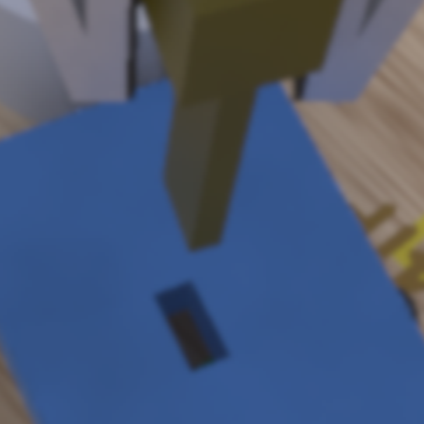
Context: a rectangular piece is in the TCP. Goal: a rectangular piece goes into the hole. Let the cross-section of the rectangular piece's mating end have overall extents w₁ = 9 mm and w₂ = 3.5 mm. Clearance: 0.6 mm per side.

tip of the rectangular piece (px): (191, 211)
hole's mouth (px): (191, 325)
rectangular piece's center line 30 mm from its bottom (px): (220, 57)
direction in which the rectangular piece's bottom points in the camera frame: [-0.03, 0.31, 0.95]
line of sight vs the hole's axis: 26 degrees
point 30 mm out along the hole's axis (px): (209, 184)
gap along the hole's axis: 12.0 mm
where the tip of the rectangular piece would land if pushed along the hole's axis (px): (185, 265)
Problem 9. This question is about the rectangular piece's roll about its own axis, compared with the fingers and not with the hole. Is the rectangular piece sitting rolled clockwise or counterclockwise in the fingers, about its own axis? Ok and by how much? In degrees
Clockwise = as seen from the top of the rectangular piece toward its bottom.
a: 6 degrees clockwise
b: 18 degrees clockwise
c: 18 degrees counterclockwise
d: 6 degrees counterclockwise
c
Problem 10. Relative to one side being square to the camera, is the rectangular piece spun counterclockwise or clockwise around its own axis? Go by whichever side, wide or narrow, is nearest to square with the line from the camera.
counterclockwise
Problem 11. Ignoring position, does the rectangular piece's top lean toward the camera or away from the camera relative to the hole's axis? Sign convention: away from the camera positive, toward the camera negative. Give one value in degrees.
-3
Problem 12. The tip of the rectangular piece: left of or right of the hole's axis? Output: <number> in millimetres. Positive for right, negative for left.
-1.5
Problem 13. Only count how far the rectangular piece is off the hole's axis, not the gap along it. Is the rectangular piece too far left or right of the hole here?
left
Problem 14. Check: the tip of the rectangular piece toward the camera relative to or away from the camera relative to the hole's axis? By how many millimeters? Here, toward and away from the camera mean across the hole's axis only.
away, 7.4 mm
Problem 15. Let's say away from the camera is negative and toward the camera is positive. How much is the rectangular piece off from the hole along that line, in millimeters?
-7.4 mm
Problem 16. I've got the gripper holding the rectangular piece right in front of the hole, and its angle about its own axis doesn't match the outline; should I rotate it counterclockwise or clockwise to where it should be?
Rotate it 6° counterclockwise.
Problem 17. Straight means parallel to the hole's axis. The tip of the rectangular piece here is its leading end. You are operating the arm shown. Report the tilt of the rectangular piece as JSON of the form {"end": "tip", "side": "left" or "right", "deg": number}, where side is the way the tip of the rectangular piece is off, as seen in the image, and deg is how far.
{"end": "tip", "side": "left", "deg": 2}
